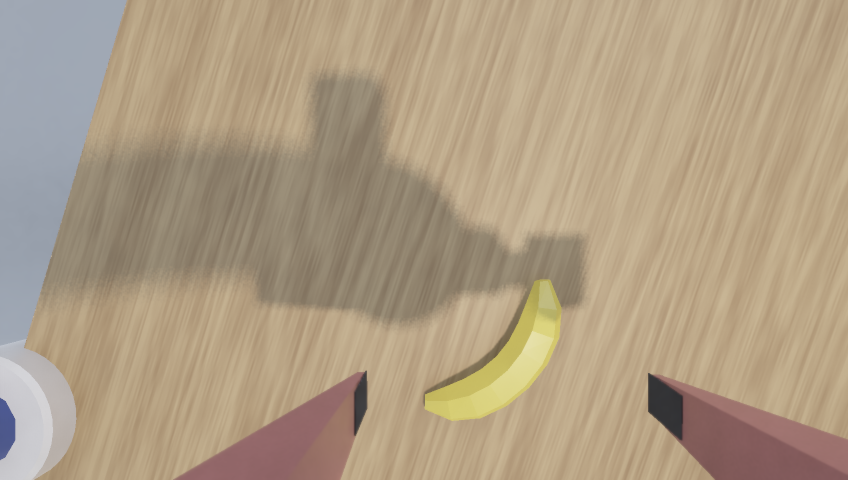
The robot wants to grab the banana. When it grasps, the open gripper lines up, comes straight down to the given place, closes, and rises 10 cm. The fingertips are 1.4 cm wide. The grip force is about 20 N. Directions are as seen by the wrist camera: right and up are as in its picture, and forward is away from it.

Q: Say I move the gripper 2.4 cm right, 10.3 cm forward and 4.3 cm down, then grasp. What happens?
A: It slips out of the fingers as they lift.
